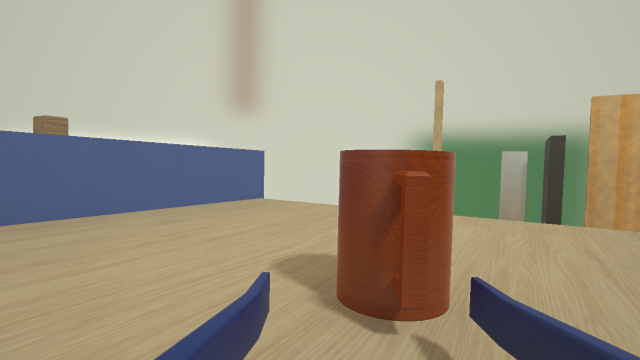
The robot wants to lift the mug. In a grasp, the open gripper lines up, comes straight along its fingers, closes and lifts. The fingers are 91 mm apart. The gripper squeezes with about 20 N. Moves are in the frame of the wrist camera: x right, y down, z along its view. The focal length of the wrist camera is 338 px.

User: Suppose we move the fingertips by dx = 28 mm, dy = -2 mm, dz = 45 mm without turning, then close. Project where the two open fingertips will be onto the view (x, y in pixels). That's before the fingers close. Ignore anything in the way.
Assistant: (328, 263) and (483, 267)

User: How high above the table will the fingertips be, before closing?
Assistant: 31 mm

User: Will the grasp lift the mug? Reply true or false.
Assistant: true
